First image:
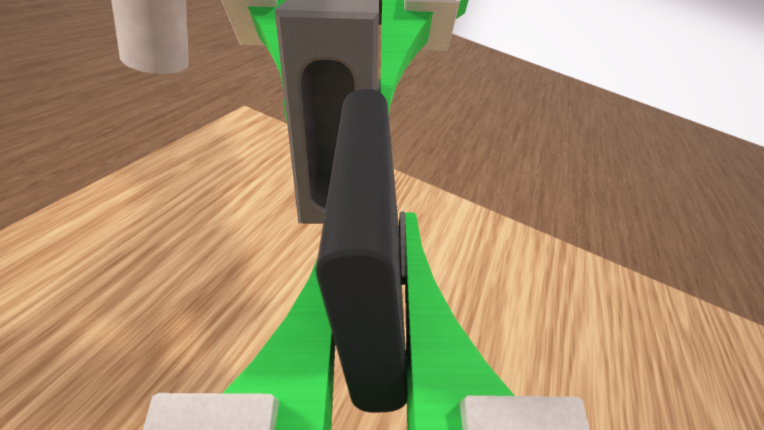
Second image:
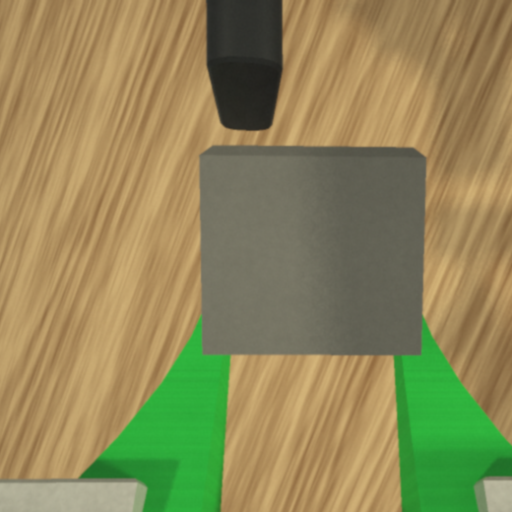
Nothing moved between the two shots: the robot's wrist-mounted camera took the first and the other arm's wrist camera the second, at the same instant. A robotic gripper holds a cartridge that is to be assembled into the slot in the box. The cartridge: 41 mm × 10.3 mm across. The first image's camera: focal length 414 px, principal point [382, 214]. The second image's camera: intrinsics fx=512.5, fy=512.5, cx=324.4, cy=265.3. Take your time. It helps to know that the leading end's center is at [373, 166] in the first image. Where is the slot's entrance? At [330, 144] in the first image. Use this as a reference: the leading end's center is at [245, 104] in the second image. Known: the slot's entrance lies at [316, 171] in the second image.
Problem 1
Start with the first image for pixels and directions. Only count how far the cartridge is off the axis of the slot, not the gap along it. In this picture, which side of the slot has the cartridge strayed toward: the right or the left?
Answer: It has strayed toward the right.
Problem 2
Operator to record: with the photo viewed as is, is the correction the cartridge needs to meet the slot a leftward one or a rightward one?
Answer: Leftward
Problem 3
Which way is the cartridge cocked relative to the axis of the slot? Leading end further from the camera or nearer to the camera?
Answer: Nearer
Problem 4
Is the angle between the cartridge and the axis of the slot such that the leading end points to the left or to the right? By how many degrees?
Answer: Left, 1°
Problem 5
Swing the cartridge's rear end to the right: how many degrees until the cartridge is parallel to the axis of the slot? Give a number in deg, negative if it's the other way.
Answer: -1
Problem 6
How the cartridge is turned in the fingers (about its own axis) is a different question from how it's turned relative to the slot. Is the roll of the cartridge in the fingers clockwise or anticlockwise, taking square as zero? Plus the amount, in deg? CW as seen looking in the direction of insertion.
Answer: Anticlockwise, 7°
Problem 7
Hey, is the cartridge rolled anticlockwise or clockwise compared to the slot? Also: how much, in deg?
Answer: Anticlockwise, 7°
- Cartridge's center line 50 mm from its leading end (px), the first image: [369, 333]
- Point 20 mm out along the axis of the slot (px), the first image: [321, 181]
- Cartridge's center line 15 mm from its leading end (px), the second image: [245, 13]
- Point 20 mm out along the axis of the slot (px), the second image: [317, 49]
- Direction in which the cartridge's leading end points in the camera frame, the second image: [0.00, 1.00, 0.04]
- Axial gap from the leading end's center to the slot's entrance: 11.1 mm
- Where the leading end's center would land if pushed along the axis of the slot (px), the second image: [246, 171]
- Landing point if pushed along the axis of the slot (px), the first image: [373, 147]
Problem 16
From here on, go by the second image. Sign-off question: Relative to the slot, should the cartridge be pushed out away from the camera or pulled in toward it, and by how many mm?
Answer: In toward the camera, 1.4 mm
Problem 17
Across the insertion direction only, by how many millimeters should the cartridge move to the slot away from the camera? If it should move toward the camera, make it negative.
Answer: -1.4 mm
